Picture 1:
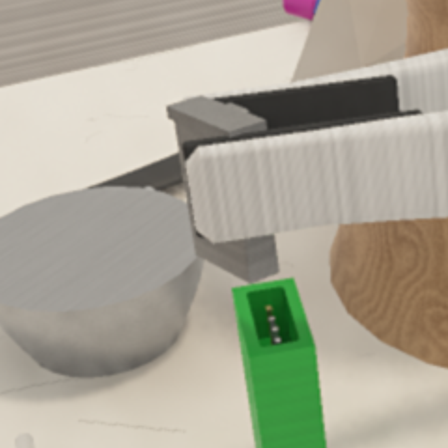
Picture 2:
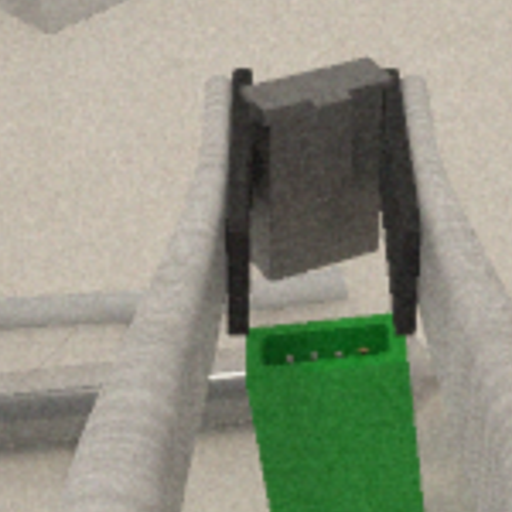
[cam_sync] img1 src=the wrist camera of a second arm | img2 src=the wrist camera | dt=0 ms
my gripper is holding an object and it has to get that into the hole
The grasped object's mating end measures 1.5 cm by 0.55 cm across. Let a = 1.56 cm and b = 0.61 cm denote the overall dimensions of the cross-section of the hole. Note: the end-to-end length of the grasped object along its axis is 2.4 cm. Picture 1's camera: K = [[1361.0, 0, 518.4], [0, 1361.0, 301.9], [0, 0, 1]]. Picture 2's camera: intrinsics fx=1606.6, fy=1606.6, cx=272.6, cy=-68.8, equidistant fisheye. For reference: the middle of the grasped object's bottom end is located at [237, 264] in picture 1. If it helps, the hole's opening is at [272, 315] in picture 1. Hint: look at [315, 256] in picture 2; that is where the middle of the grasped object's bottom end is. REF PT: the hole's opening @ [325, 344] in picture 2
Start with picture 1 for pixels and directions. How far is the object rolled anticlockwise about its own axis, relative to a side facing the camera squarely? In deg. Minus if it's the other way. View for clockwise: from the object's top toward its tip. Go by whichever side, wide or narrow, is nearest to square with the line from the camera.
30
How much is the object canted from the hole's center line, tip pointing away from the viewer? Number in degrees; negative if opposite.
-7
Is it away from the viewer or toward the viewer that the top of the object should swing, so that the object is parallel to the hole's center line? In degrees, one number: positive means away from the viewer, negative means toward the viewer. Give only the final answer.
-7
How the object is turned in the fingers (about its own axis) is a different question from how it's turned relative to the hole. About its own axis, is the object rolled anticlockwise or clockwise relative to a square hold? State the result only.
Anticlockwise
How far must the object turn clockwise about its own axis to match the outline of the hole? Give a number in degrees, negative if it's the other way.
27
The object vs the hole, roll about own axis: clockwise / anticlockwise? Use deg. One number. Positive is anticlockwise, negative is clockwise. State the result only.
27
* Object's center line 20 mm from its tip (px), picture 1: [218, 138]
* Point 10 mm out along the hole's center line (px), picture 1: [265, 261]
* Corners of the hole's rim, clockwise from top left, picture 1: [245, 292], [283, 285], [300, 340], [260, 347]
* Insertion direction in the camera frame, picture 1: [0.00, 0.82, 0.57]
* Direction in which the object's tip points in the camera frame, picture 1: [0.04, 0.89, 0.46]
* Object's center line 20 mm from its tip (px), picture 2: [317, 112]
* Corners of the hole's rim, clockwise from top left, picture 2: [261, 336], [387, 322], [390, 352], [261, 366]
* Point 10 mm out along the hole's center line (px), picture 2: [316, 278]
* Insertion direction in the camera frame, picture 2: [0.13, 0.91, 0.39]
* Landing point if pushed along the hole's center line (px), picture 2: [324, 324]
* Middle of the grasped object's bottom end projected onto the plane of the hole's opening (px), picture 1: [245, 320]
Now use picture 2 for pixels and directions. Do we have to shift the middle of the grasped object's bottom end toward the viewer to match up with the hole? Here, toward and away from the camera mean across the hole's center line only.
Yes
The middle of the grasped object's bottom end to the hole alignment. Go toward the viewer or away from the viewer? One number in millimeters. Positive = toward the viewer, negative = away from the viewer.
4.1
